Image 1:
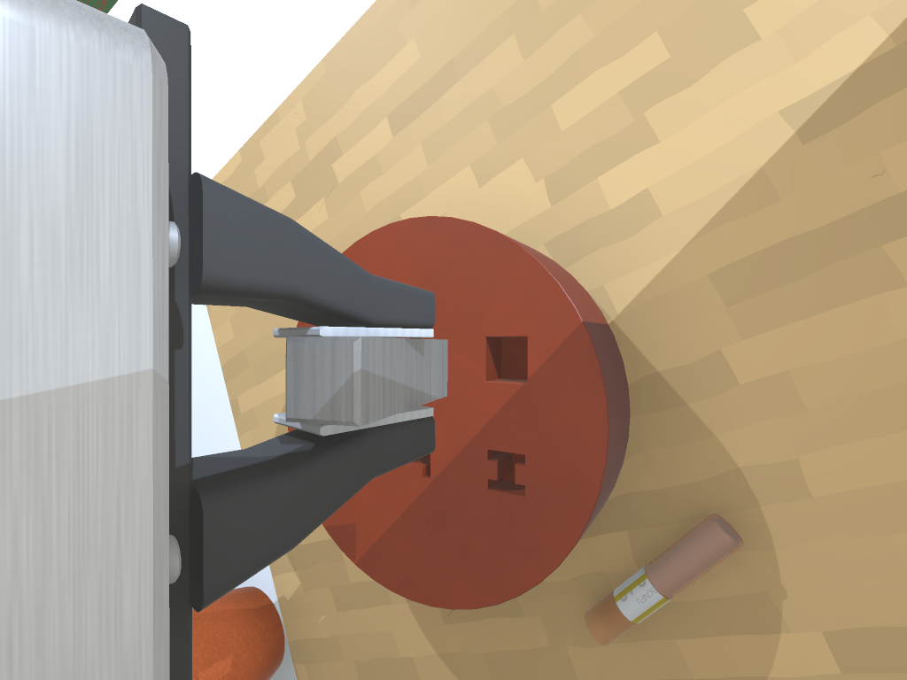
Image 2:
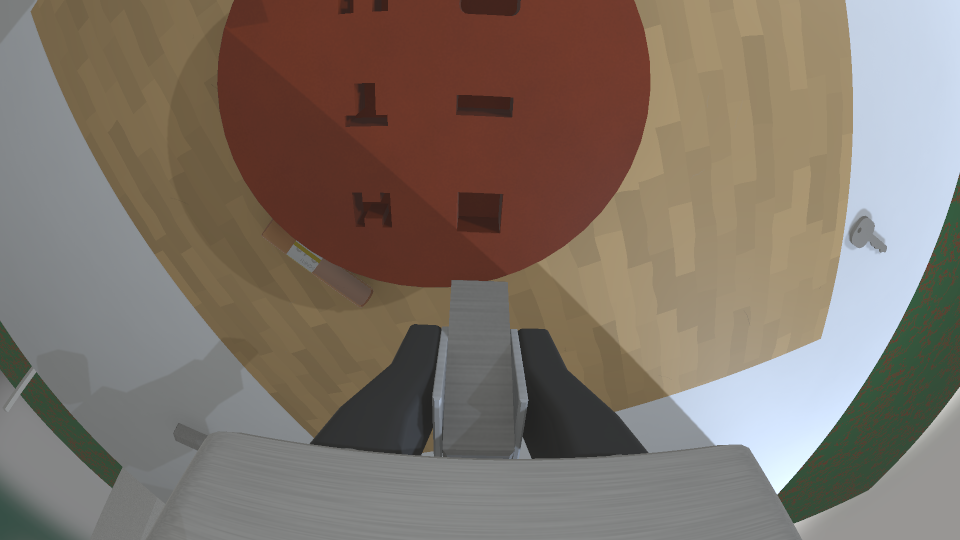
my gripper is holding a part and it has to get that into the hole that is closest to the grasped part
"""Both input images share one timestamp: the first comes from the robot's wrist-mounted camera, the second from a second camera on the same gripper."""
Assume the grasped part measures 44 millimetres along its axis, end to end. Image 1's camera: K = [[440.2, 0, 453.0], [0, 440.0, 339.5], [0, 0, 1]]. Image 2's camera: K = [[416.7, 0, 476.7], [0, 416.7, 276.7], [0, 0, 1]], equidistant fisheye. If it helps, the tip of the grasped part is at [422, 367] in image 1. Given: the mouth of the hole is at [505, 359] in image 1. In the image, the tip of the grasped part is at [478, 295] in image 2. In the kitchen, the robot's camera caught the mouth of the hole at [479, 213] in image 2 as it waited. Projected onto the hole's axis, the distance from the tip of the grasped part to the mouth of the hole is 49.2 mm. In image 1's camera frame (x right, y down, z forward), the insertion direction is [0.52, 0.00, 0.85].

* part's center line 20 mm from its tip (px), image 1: [387, 371]
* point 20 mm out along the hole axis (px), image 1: [478, 362]
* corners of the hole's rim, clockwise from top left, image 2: [457, 192], [502, 194], [499, 233], [456, 231]
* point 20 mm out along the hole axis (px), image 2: [478, 241]
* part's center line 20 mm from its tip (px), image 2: [477, 363]
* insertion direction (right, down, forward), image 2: [0.01, -0.58, 0.82]
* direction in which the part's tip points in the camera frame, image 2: [0.01, -0.76, 0.66]
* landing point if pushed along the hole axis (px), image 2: [479, 212]
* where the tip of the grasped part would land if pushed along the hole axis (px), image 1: [504, 359]
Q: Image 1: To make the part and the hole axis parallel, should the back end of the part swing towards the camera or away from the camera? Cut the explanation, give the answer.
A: away
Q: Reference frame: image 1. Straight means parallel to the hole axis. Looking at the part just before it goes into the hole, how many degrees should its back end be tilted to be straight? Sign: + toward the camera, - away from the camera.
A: -14°
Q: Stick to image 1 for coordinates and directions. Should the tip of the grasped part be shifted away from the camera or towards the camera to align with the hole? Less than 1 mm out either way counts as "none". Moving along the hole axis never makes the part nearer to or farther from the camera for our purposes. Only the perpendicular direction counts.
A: none
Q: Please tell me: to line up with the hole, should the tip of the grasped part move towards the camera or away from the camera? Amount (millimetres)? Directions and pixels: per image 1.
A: 0.4 mm towards
